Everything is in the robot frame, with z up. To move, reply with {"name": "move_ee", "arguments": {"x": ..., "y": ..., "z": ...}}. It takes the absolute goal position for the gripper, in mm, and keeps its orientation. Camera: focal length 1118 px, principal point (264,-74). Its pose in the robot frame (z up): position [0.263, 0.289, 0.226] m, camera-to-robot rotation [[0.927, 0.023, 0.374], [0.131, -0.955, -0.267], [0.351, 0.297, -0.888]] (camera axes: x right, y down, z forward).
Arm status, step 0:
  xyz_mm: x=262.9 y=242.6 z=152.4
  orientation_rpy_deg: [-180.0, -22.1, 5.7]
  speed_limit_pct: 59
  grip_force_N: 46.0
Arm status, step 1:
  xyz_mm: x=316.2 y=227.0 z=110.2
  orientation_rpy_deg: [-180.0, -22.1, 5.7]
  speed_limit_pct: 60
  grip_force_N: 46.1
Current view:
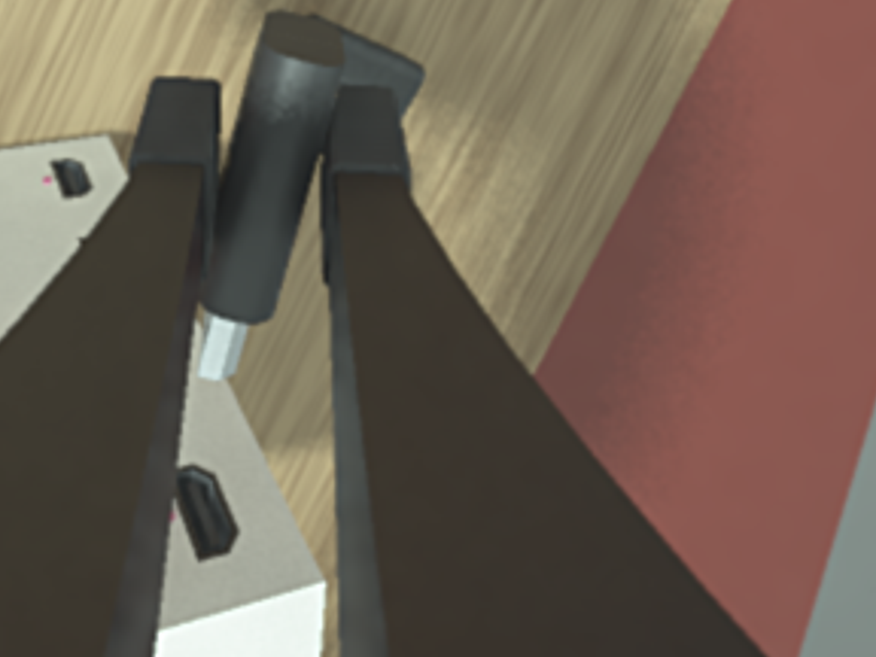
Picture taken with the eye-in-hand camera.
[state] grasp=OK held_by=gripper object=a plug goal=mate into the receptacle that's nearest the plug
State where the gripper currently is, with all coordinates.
x=316.2 y=227.0 z=110.2

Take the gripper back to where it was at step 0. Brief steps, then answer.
Now at x=316.2 y=227.0 z=110.2
Move by x=-53.3 y=15.6 z=42.2
x: 316.2 - 53.3 = 262.9
y: 227.0 + 15.6 = 242.6
z: 110.2 + 42.2 = 152.4
So: {"name": "move_ee", "arguments": {"x": 262.9, "y": 242.6, "z": 152.4}}
